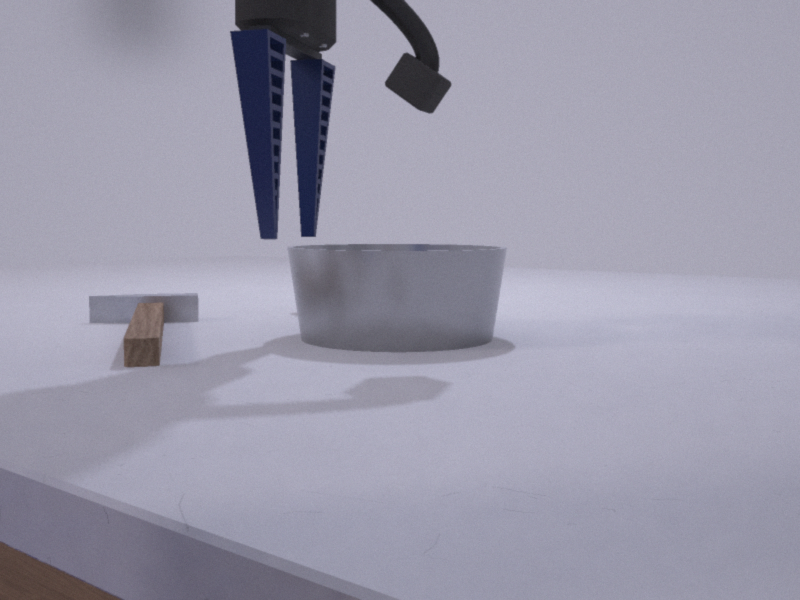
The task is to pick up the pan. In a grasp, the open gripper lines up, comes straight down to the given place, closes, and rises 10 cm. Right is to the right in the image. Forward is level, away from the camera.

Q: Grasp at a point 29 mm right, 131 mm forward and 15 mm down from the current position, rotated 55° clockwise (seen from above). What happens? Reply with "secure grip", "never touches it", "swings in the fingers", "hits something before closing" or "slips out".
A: swings in the fingers
